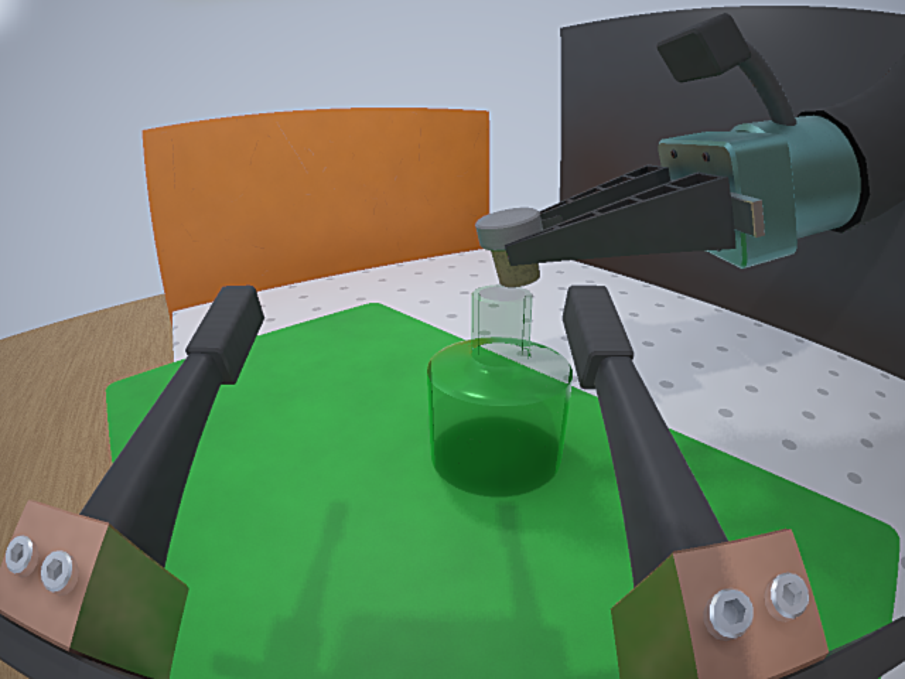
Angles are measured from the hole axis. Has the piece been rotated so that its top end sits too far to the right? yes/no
no
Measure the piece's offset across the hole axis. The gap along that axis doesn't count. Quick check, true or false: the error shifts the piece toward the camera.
False
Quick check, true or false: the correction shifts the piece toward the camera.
True
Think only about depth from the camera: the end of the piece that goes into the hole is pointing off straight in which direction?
Away from the camera
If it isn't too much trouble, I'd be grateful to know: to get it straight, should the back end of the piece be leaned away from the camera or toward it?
Away
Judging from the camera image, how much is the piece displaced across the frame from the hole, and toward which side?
8 mm toward the right
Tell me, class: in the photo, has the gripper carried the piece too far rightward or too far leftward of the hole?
It has carried it too far rightward.
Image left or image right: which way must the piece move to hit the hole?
Image left
